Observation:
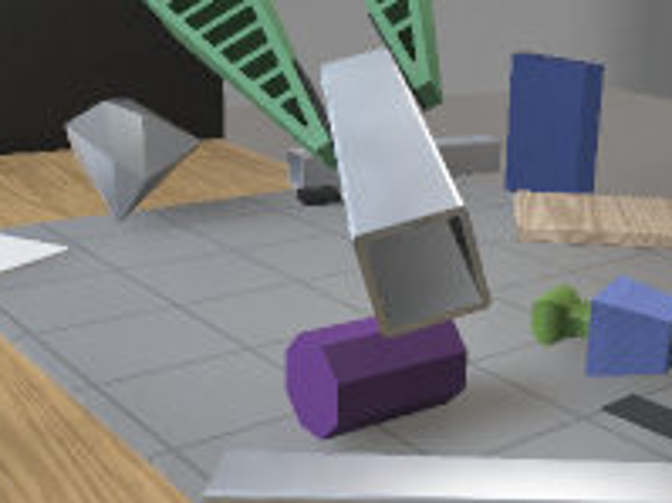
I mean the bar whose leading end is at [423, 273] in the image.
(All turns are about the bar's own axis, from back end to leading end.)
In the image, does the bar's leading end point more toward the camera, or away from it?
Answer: toward

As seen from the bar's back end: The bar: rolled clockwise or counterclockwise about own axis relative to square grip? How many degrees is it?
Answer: 16° counterclockwise
